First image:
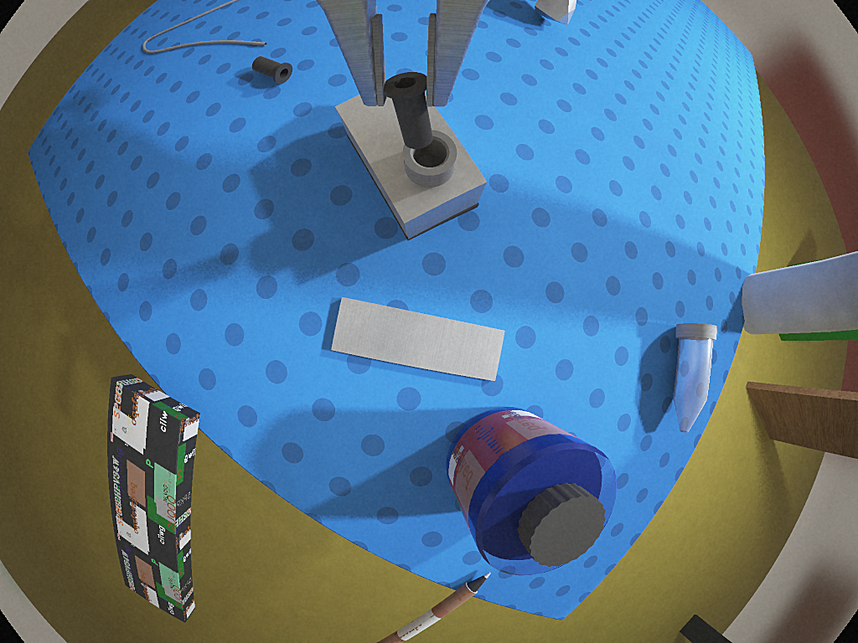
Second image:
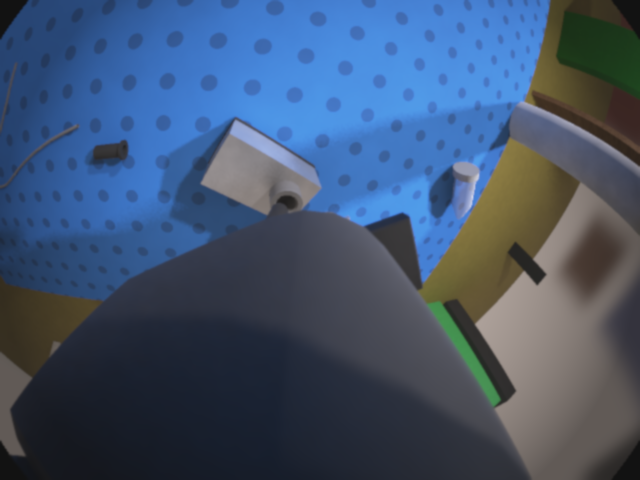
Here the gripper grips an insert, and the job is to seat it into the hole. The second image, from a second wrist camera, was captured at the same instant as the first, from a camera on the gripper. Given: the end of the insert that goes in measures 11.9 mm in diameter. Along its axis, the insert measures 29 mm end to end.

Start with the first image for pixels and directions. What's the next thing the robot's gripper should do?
Swing the insert's tail end 8° right and 18° towards the camera, pivoting on its tip. Move the insert 5 mm right and 2 mm towards the camera. Then guide it straight in.
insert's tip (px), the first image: (418, 139)
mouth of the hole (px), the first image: (429, 151)
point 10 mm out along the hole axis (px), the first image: (429, 140)
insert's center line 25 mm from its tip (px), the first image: (407, 90)
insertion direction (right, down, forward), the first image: [0.00, -0.03, 1.00]
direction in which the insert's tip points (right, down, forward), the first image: [0.13, 0.28, 0.95]
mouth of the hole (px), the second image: (286, 204)
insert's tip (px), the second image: (279, 211)
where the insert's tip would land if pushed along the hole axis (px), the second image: (278, 204)
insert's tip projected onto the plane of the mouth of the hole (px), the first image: (418, 147)
